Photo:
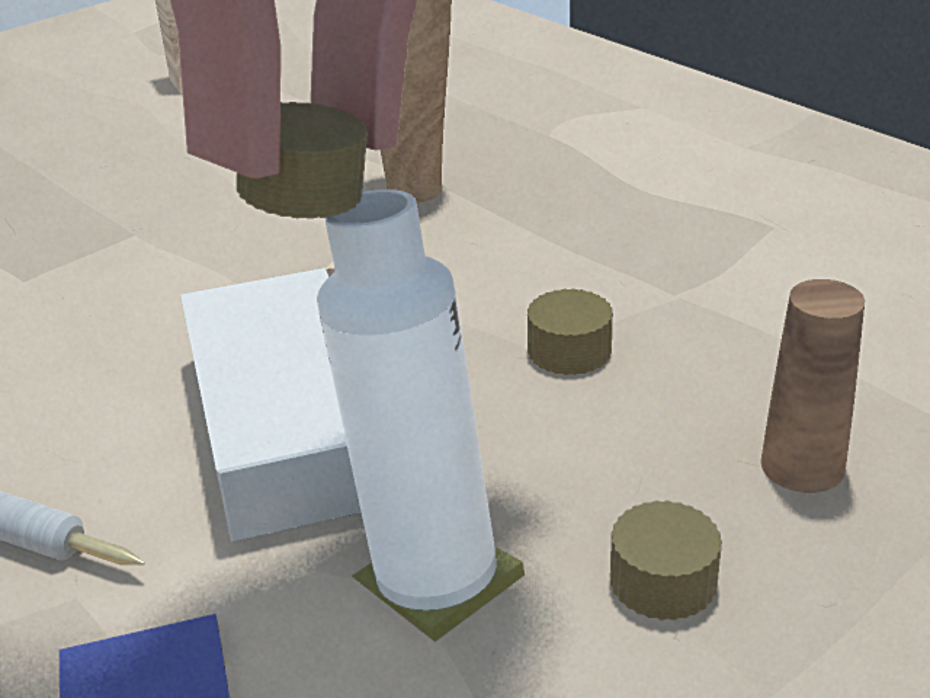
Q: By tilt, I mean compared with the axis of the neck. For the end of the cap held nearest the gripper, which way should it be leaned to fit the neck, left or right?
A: left
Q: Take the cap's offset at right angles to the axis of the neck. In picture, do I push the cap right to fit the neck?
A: Yes
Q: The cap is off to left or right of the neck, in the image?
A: Left
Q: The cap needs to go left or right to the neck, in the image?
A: Right
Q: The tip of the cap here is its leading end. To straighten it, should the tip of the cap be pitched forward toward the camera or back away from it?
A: The tip should be pitched forward toward the camera.
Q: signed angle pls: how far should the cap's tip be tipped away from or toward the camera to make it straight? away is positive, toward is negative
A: -5°
